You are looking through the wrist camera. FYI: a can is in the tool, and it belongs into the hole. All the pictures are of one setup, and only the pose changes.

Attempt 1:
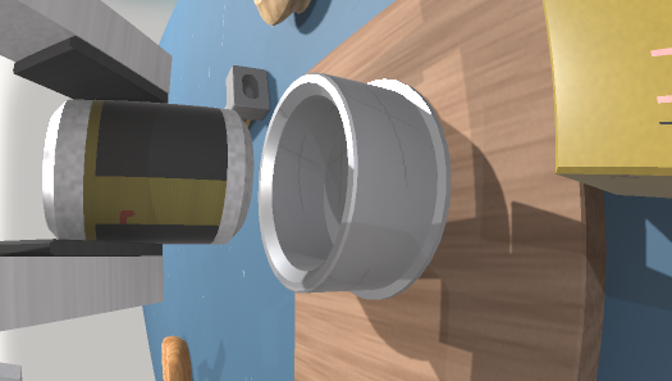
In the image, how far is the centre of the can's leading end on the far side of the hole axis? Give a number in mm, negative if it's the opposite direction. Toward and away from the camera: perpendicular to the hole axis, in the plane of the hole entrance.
0.0

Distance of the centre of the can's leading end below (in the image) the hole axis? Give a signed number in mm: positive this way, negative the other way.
0.0

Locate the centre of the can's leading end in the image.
(235, 177)

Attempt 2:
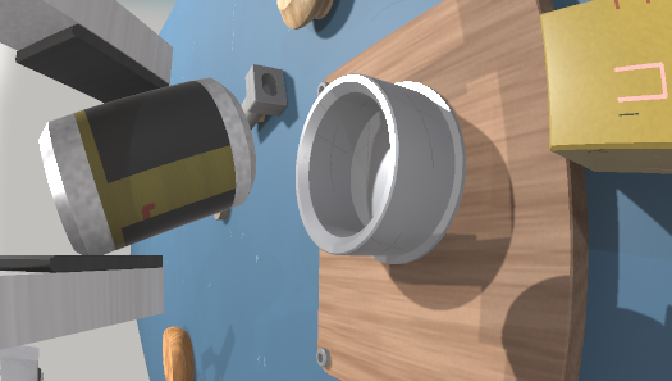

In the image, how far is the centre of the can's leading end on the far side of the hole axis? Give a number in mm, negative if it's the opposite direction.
-7.0

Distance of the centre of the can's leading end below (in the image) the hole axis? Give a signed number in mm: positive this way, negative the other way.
-2.0

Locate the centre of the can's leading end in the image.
(230, 139)

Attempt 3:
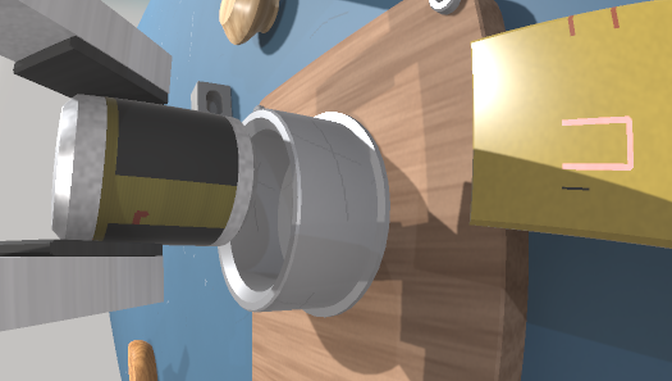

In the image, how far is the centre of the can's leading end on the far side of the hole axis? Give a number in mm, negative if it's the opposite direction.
-5.1

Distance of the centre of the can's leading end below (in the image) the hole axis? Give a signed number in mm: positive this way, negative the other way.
-4.9

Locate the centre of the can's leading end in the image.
(230, 182)

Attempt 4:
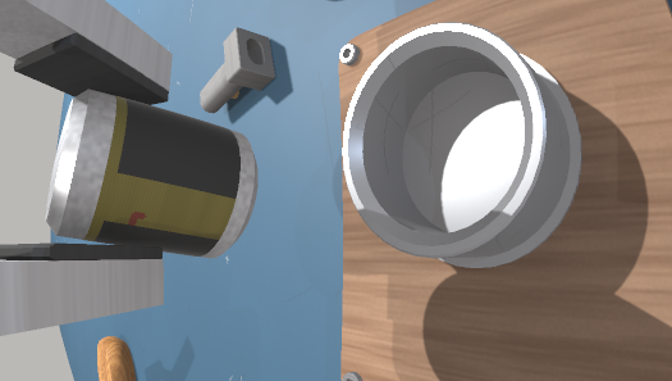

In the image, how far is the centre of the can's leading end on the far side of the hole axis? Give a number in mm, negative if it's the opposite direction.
25.3

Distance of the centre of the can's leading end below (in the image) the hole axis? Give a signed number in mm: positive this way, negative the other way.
17.4

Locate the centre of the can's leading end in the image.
(228, 196)

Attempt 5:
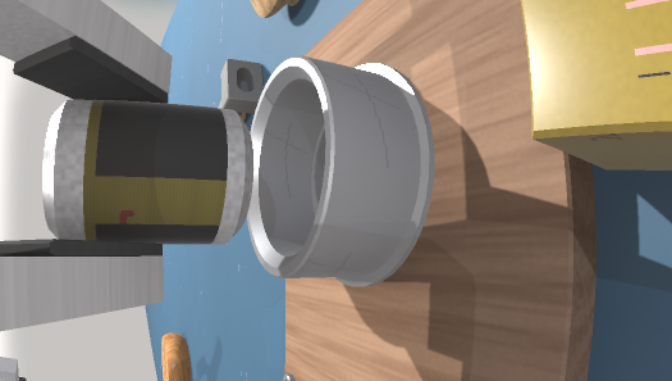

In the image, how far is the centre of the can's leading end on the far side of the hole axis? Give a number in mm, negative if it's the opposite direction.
-0.9

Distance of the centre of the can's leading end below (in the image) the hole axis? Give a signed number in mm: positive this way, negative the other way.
2.6

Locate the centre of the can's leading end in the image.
(235, 177)

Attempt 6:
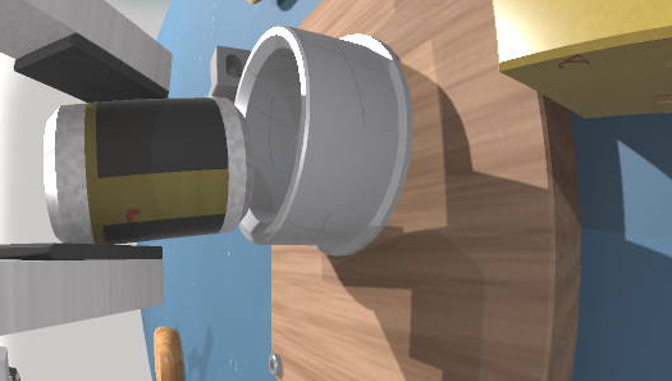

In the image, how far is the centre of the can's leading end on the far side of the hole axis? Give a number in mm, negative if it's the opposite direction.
-2.5

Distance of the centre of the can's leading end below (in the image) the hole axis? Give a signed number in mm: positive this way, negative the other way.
6.0

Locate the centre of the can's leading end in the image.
(235, 164)

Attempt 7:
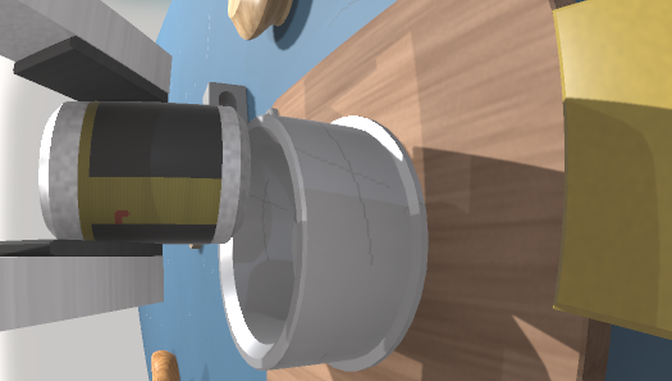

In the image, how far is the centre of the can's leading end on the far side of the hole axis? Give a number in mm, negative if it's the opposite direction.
5.3

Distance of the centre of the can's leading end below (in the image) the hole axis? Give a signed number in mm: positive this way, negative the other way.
-10.9

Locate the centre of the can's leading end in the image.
(236, 175)

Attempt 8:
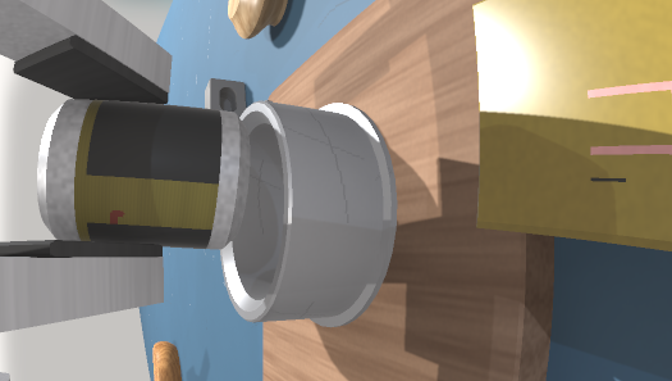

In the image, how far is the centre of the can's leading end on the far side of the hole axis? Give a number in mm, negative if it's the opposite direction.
-5.0

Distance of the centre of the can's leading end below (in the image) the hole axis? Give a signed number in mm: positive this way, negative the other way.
-5.1

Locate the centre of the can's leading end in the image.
(236, 181)
